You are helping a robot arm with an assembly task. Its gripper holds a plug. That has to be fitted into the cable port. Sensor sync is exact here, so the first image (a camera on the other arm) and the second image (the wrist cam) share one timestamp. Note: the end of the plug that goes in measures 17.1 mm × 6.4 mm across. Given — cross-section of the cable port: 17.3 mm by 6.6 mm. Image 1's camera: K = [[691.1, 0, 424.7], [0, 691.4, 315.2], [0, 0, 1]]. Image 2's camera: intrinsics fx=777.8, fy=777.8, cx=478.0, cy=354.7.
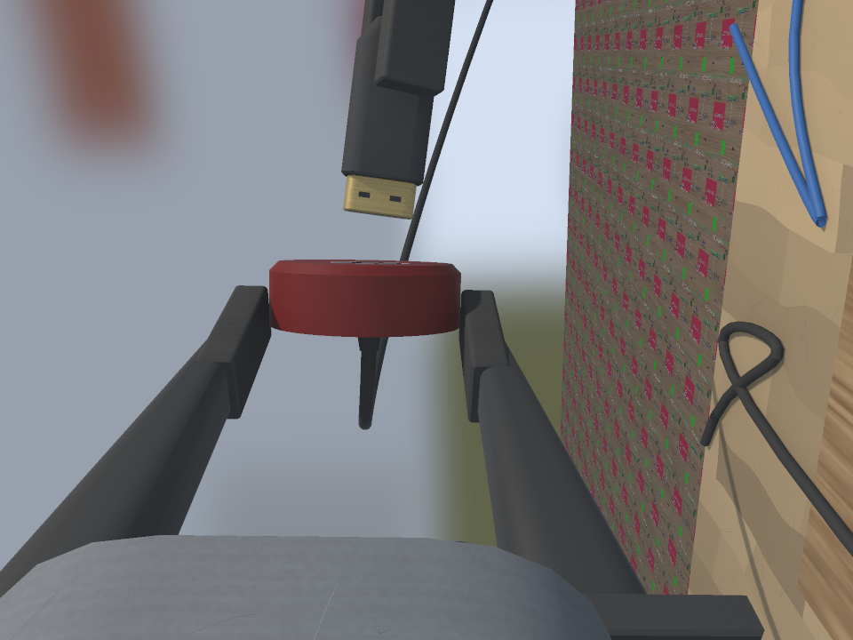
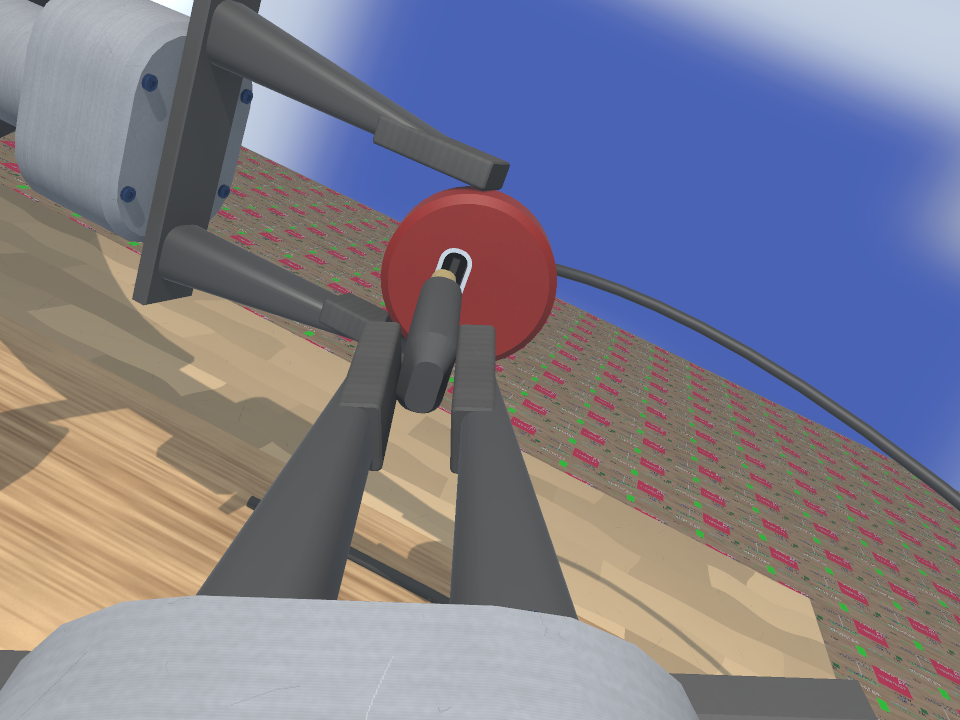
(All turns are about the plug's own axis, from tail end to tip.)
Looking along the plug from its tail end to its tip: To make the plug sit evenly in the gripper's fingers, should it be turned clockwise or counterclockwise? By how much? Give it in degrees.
counterclockwise, 15°
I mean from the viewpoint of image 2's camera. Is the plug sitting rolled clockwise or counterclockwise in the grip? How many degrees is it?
clockwise, 15°
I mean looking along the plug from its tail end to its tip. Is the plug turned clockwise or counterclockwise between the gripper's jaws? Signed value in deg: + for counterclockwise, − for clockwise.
-15
